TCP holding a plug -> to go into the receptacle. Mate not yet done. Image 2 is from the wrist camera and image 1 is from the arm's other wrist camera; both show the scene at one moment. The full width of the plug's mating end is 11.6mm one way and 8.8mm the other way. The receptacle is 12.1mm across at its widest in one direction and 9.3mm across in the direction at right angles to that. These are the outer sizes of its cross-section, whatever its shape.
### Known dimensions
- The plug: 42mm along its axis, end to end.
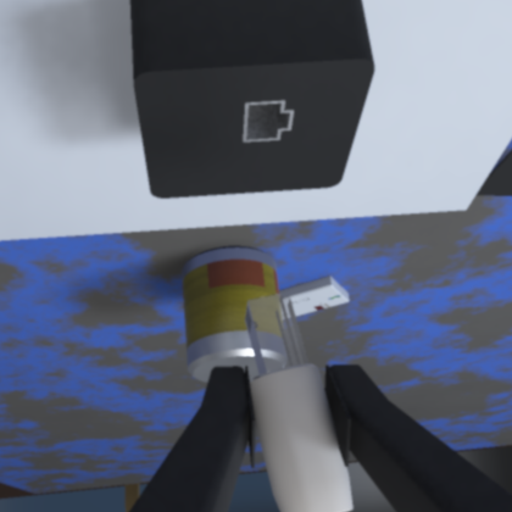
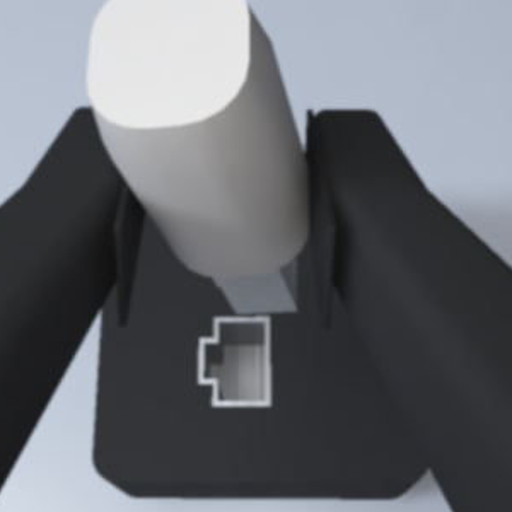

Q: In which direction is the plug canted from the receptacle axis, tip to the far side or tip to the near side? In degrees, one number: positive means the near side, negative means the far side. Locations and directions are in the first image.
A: +5

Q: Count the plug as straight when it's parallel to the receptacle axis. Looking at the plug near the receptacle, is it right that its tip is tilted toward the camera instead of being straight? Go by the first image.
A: Yes

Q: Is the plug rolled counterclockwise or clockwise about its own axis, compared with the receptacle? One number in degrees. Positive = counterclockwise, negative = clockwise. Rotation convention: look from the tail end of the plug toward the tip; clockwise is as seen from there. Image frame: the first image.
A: 0

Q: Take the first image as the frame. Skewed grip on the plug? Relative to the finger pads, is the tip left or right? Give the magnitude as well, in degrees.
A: Left, 12°

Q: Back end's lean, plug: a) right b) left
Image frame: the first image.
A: a

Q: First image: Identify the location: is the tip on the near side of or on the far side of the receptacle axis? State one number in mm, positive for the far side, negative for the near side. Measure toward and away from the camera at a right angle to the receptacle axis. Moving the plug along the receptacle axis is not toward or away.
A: +0.2
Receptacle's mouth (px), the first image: (263, 122)
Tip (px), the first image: (262, 306)
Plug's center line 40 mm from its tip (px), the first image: (315, 505)
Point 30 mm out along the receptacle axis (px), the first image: (277, 241)
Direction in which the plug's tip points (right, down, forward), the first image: [-0.23, -0.93, 0.29]
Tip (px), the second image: (267, 263)
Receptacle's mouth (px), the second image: (241, 360)
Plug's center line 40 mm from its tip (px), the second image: (175, 65)
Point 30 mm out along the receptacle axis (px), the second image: (232, 305)
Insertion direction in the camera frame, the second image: [0.05, 0.39, 0.92]
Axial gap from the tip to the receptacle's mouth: 43.9 mm
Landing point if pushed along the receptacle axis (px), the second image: (271, 355)
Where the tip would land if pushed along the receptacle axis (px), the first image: (242, 125)
